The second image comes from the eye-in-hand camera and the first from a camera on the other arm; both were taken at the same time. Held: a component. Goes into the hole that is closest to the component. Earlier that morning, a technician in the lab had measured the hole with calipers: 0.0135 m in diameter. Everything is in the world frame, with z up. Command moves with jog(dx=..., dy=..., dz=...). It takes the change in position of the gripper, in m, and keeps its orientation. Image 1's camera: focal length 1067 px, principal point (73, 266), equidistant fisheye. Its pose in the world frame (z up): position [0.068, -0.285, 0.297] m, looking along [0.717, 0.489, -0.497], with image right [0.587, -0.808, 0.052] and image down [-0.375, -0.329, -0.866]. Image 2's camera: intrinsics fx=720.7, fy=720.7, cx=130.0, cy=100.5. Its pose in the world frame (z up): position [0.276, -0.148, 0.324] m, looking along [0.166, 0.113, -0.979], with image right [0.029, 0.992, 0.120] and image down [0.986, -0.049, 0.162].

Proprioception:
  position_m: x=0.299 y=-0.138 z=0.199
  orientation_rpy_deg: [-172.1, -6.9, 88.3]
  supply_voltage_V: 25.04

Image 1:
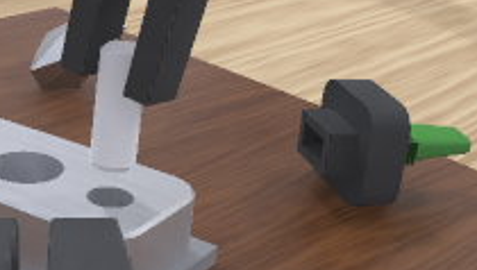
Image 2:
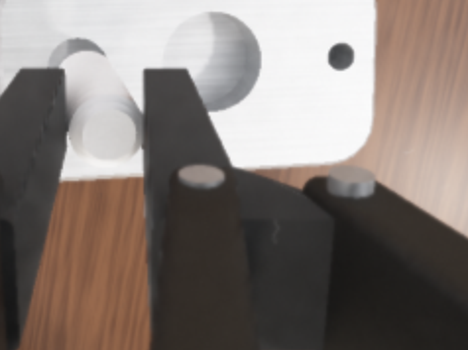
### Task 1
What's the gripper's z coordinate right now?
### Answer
0.199
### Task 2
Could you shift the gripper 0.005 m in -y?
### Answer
jog(dx=0.000, dy=-0.005, dz=0.000)
